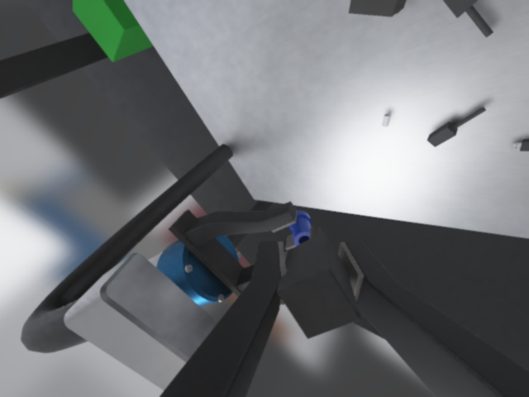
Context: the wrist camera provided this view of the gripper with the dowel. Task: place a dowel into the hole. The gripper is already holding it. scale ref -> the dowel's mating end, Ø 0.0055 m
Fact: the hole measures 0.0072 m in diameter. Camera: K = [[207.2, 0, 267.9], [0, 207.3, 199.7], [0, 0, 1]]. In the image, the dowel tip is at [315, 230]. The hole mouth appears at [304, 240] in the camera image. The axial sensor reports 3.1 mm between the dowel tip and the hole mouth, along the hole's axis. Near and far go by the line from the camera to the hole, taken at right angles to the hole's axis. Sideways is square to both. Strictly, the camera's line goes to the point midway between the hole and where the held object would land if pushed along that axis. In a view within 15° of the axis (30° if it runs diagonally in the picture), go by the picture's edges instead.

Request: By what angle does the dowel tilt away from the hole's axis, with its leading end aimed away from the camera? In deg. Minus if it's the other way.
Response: 16
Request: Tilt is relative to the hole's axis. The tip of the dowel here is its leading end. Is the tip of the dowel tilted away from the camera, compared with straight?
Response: Yes
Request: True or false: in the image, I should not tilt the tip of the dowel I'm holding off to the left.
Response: False
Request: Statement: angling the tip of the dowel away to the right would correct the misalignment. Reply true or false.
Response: false
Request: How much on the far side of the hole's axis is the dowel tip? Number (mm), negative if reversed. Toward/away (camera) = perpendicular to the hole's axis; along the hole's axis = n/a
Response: -7.0
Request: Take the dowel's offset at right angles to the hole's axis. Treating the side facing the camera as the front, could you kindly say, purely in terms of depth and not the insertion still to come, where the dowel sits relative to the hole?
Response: In front of it
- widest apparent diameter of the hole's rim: 13 px
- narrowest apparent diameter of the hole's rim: 10 px
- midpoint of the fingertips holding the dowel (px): [309, 254]
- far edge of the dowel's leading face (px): [316, 234]
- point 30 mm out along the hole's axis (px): [316, 281]
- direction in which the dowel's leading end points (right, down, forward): [0.21, -0.18, 0.96]
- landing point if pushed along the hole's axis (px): [314, 227]
